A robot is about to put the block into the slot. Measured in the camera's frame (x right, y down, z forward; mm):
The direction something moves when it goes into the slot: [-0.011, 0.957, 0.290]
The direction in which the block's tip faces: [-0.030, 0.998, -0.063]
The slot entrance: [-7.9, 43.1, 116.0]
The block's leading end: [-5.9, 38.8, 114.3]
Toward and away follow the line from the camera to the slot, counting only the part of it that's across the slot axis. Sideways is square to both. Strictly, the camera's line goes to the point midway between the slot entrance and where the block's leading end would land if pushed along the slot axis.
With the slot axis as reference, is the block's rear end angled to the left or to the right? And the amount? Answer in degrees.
2.3° right
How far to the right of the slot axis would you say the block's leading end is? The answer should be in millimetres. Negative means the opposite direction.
2
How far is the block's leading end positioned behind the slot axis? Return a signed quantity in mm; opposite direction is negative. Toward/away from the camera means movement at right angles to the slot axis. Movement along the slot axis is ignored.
-1
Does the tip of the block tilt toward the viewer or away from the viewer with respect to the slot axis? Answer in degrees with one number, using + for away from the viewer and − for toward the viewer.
-20.3
